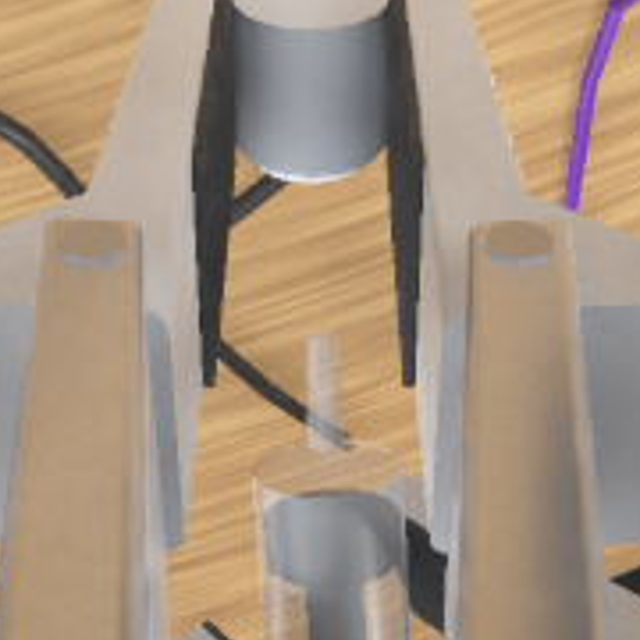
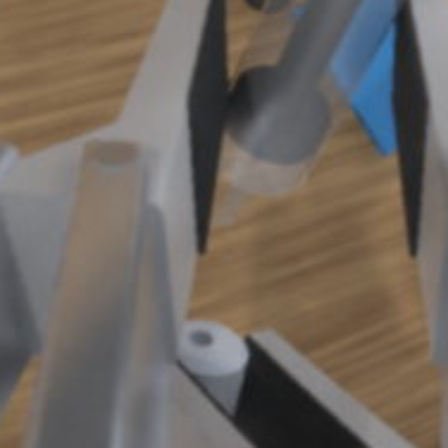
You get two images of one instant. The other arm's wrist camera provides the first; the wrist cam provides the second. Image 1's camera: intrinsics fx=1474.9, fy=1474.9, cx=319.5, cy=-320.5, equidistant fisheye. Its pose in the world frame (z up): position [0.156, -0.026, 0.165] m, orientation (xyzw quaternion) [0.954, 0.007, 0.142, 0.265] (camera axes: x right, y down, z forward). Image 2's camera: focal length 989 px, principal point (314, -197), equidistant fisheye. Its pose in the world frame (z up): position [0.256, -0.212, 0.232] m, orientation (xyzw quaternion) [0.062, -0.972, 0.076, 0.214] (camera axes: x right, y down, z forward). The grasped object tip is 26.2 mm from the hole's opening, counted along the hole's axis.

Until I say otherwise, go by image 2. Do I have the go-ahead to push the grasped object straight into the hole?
Not yet. Tilt the grasped object's tail end 10 degrees left and 17 degrees away from the camera, pivoting on its tip. Move the grasped object 0.9 mm right and 0.9 mm toward the camera. Then guide it straight in.
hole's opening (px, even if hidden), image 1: (319, 148)
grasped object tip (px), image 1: (319, 333)
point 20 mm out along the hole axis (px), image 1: (319, 297)
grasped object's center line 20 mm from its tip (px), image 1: (328, 486)
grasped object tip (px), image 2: (222, 219)
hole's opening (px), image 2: (200, 338)
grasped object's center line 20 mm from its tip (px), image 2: (261, 143)
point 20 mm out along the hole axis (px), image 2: (220, 251)
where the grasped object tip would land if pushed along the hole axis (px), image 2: (196, 334)
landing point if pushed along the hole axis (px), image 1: (319, 142)
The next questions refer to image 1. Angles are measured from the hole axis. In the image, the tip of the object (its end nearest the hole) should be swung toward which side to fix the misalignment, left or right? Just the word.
right
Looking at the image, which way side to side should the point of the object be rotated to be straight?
Right
